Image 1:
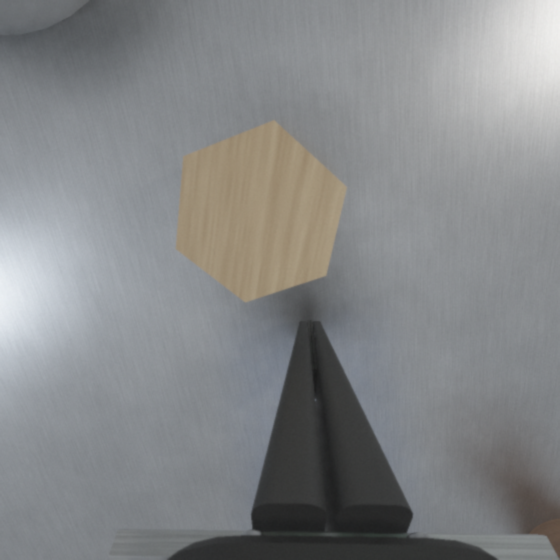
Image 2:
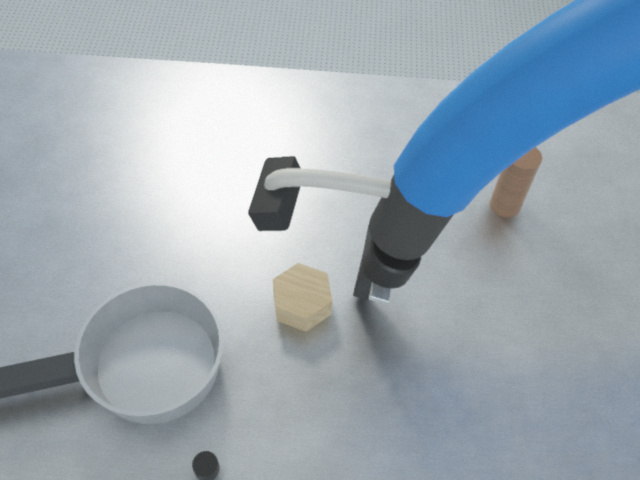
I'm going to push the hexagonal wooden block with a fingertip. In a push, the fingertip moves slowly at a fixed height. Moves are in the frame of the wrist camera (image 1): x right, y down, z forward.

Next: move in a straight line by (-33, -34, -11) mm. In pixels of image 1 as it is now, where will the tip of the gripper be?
(229, 253)

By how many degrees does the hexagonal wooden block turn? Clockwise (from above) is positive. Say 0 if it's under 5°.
30
